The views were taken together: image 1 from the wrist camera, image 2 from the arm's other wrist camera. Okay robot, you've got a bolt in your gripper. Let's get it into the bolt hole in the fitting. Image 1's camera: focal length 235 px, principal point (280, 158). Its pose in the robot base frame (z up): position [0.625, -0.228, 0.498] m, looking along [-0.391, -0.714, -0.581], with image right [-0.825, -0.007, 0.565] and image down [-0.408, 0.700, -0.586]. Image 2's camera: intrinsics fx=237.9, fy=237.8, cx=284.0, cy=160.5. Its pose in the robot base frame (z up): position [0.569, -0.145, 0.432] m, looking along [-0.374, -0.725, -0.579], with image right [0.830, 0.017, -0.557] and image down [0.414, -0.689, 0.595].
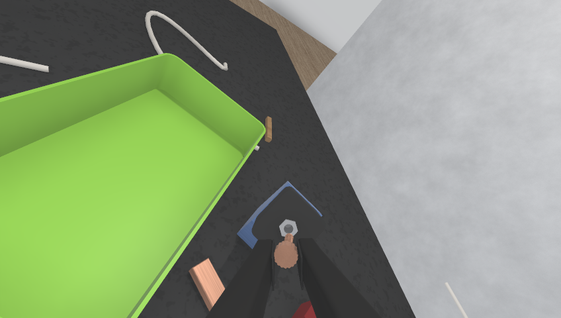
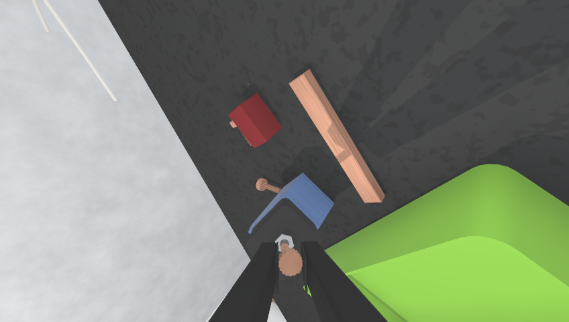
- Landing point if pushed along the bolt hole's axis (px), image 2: (284, 240)
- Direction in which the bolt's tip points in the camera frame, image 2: [-0.12, 0.04, 0.99]
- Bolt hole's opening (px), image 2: (284, 243)
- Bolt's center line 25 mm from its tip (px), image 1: (286, 252)
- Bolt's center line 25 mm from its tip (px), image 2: (289, 260)
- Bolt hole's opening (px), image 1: (288, 228)
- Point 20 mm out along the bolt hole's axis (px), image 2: (284, 255)
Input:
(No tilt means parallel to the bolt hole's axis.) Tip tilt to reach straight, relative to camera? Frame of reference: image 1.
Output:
3° away from the camera.
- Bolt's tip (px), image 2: (284, 247)
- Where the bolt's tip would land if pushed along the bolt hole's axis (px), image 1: (288, 232)
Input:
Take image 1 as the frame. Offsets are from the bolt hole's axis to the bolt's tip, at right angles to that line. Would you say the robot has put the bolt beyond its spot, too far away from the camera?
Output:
Yes
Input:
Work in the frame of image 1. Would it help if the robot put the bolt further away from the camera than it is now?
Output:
No
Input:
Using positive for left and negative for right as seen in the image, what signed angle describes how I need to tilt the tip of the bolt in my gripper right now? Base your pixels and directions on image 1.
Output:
7°
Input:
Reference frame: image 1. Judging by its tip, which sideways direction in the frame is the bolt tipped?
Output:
Right
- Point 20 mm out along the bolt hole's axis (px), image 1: (289, 237)
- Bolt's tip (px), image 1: (289, 237)
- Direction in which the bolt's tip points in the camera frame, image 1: [0.11, -0.05, 0.99]
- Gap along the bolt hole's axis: 12.4 mm
